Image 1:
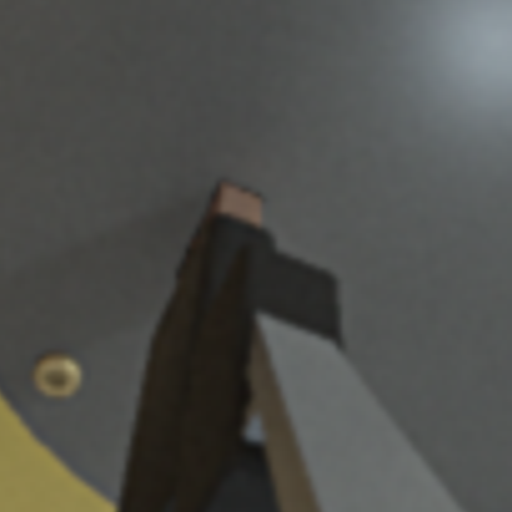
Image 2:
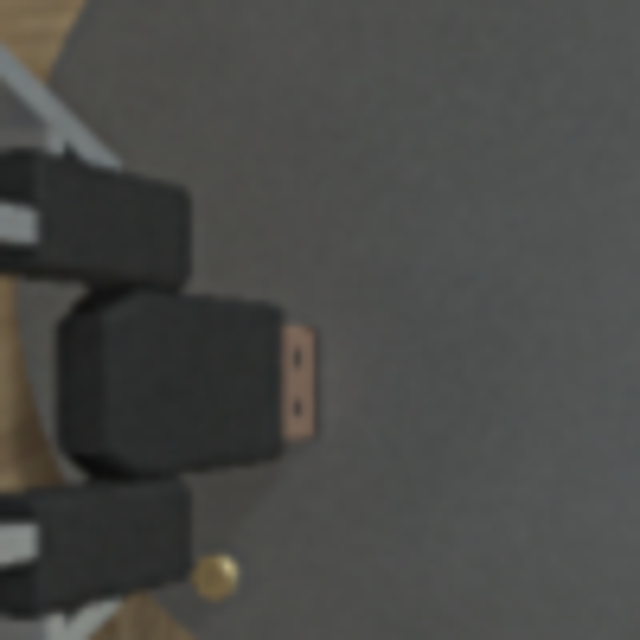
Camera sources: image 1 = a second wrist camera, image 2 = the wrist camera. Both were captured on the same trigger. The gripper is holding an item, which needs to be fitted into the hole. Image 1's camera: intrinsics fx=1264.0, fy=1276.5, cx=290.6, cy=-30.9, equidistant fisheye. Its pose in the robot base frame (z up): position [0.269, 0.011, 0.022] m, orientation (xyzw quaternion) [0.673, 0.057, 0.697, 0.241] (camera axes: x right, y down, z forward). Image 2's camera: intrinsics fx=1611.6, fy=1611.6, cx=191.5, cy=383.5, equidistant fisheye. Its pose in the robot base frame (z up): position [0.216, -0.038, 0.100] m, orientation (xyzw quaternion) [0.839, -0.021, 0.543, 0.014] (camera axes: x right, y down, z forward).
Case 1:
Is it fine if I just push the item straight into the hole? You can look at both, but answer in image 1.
Yes. It's lined up and straight, so slide it straight in.
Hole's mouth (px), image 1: (218, 238)
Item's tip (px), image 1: (219, 239)
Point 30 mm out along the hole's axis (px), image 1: (198, 391)
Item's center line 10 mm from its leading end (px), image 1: (213, 283)
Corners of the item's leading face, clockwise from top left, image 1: (222, 181), (263, 198), (216, 295), (176, 278)
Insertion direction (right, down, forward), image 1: [0.00, -0.21, 0.98]
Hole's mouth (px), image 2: (296, 383)
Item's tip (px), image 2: (296, 382)
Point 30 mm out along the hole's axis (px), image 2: (184, 383)
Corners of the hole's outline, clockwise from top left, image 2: (275, 327), (316, 327), (316, 438), (275, 438)
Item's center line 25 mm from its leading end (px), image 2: (206, 383)
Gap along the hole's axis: 0.2 mm
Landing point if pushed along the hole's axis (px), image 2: (296, 382)
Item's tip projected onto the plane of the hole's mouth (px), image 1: (219, 238)
